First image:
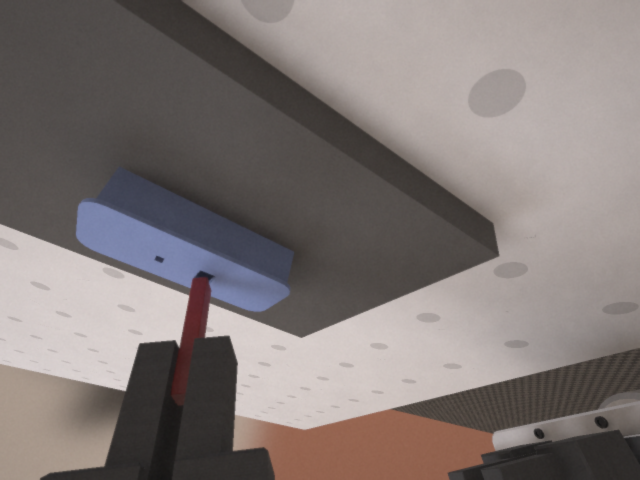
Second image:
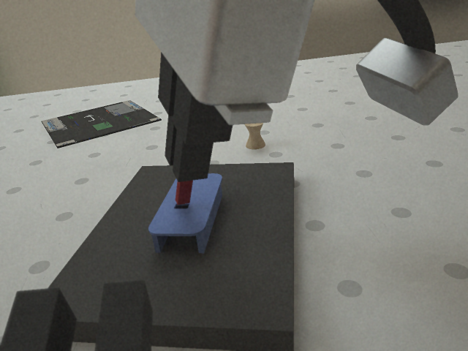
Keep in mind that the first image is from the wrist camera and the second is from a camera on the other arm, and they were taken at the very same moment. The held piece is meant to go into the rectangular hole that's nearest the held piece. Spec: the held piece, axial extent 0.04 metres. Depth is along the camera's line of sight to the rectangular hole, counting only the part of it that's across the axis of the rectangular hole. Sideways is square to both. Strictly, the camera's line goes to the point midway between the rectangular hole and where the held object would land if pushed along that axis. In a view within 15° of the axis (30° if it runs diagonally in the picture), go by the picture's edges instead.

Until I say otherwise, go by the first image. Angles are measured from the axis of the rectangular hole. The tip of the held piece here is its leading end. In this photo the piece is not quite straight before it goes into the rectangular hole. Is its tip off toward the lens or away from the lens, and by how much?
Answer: Away from the lens, 15°

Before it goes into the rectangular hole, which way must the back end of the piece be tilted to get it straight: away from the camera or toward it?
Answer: The back end must be tilted 15° away from the camera.

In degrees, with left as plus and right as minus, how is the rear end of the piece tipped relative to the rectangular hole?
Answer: -9°

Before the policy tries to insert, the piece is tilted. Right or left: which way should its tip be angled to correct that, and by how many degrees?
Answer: Right, 9 degrees

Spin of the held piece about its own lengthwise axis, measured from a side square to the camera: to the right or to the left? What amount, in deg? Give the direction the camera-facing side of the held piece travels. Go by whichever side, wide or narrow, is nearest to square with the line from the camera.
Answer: Left, 17 degrees

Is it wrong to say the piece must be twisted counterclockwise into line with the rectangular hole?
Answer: Yes

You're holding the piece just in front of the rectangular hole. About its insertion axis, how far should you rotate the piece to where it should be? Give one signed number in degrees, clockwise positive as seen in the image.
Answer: +33°
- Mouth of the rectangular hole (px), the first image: [204, 277]
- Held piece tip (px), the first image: [202, 284]
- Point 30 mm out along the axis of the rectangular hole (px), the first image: [171, 359]
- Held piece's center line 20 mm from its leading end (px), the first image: [194, 334]
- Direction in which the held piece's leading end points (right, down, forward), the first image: [-0.11, -0.70, 0.71]
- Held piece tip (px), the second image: [182, 201]
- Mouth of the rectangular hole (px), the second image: [181, 205]
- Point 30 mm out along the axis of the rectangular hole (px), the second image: [173, 161]
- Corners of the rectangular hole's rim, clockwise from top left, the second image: [176, 203], [189, 203], [187, 208], [173, 208]
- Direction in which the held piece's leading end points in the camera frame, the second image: [-0.18, 0.79, 0.58]
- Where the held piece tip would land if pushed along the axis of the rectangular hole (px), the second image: [183, 205]
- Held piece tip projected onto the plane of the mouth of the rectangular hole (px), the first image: [205, 276]

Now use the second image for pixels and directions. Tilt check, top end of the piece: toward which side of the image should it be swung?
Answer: Left

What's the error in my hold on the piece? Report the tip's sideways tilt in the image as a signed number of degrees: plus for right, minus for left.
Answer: -13°
